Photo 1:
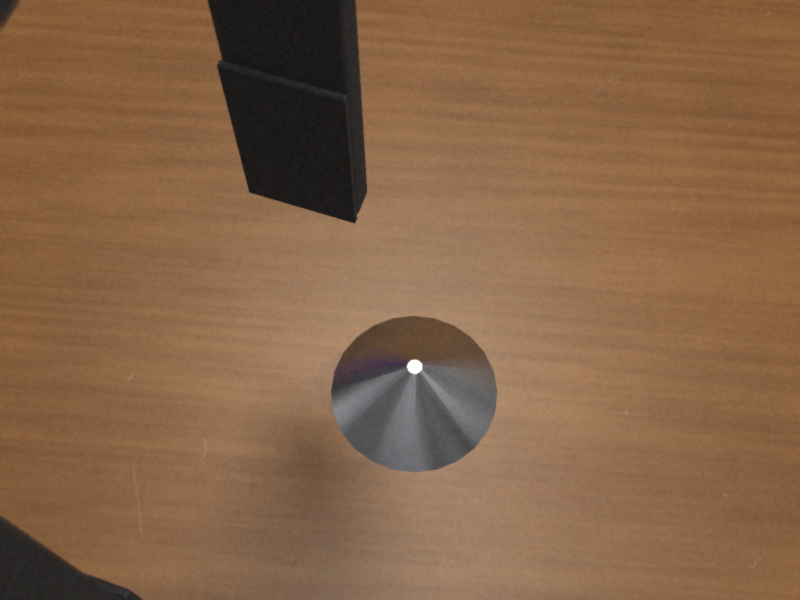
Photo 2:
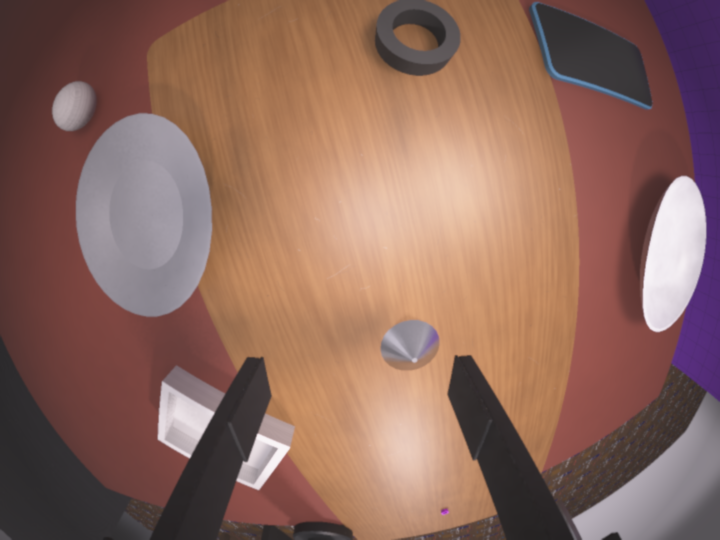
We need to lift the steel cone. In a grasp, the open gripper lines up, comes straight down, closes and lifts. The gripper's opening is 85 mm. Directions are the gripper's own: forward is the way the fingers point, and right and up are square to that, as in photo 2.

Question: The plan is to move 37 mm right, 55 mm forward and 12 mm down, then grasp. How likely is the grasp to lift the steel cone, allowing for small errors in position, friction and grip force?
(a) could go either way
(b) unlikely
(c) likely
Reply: b
